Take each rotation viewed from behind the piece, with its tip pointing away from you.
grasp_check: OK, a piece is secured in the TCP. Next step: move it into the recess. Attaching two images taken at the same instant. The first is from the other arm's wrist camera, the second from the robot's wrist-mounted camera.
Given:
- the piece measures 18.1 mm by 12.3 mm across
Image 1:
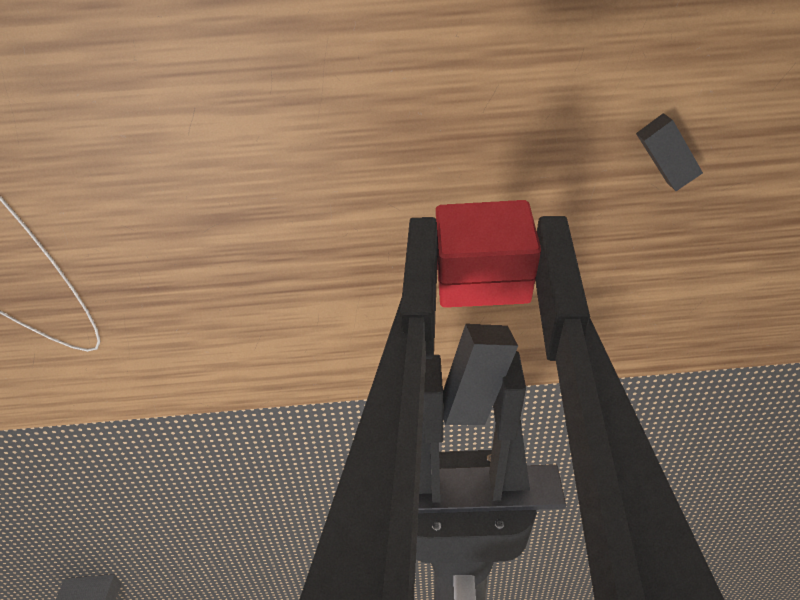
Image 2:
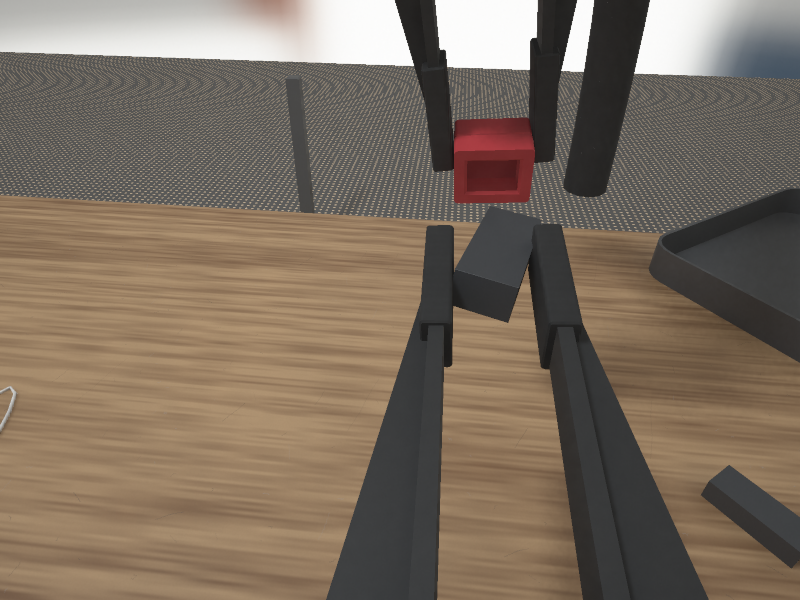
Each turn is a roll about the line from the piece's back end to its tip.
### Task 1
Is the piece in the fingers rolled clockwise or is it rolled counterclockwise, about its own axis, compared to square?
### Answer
clockwise
